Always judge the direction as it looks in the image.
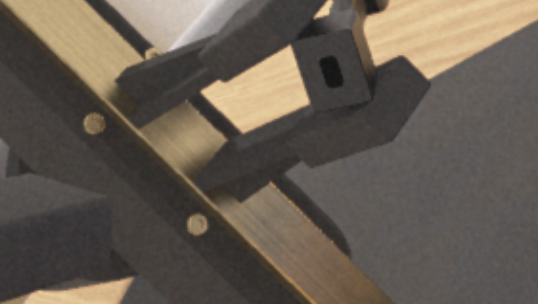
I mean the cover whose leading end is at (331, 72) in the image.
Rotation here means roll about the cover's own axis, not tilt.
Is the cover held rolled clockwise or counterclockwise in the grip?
clockwise

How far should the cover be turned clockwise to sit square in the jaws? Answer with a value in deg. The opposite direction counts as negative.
-28
